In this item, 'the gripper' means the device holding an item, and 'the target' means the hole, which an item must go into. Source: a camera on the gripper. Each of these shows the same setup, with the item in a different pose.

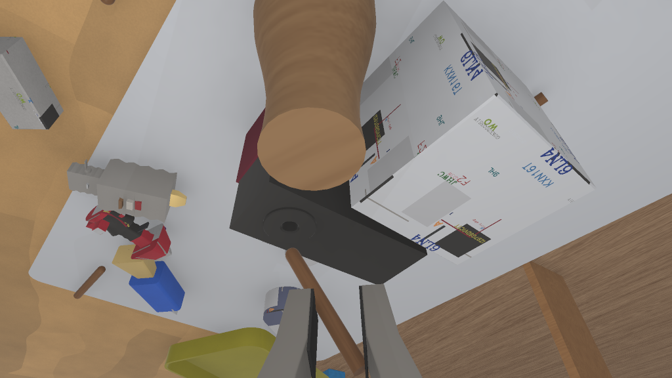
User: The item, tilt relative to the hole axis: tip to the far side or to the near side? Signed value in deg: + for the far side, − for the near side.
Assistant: 6

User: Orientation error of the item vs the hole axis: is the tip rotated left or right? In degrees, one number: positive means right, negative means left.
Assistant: -27

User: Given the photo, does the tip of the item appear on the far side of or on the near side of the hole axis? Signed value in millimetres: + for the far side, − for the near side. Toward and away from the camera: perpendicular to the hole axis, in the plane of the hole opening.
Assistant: 1
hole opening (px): (289, 227)
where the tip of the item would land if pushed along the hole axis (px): (290, 229)

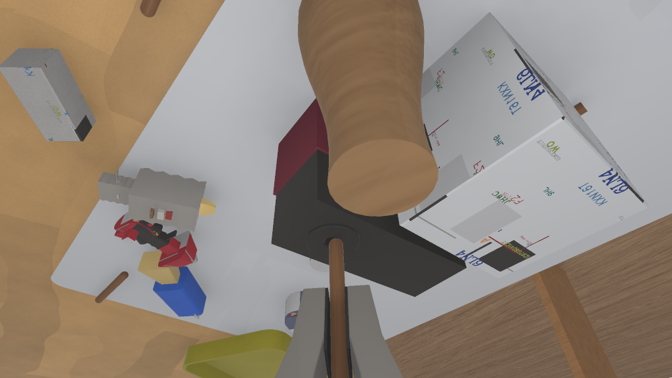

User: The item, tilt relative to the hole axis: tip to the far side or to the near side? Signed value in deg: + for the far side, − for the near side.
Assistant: 0

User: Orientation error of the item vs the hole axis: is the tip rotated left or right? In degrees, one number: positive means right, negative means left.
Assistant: 0

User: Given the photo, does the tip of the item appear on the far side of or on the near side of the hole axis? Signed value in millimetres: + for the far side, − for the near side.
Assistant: -4
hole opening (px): (332, 243)
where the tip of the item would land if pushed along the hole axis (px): (335, 237)

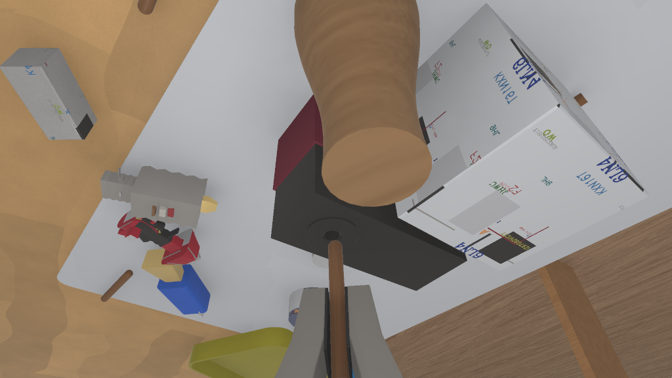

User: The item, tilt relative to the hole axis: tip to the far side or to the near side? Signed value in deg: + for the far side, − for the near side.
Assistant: 3

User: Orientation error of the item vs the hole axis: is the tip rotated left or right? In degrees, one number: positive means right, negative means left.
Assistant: 0

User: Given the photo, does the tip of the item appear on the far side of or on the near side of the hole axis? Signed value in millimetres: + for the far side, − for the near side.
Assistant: -1
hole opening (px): (332, 236)
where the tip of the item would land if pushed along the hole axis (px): (334, 235)

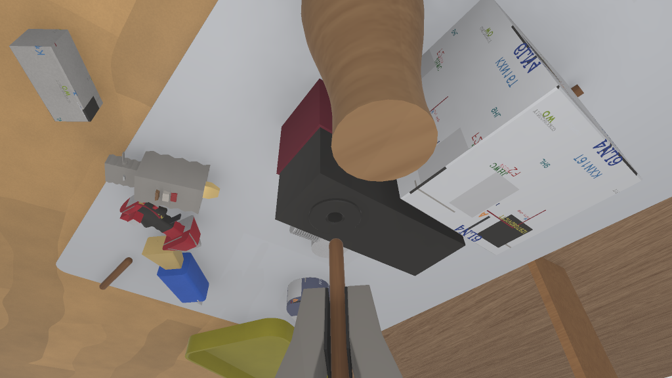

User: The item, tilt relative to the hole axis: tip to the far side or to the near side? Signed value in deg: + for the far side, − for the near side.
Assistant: 0

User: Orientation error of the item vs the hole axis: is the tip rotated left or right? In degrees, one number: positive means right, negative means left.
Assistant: 0

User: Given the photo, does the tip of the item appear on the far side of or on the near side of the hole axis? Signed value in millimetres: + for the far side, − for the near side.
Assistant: 0
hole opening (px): (335, 218)
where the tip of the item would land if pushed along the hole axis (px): (335, 218)

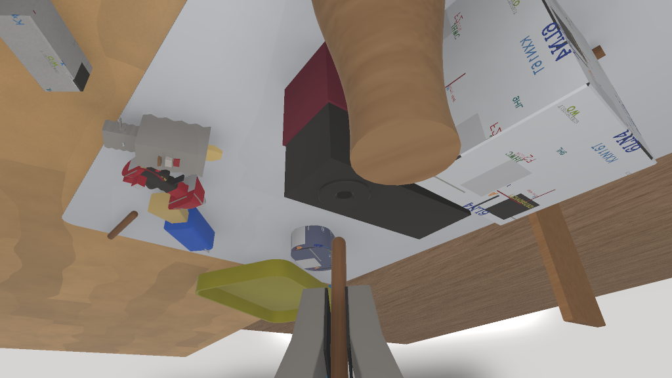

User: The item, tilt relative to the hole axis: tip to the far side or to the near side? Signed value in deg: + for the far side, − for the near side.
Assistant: 9

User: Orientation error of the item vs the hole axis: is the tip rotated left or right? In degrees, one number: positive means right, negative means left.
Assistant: 2

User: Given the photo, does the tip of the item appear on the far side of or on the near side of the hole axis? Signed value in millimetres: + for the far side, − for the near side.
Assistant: 1
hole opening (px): (344, 196)
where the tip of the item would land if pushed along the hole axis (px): (336, 198)
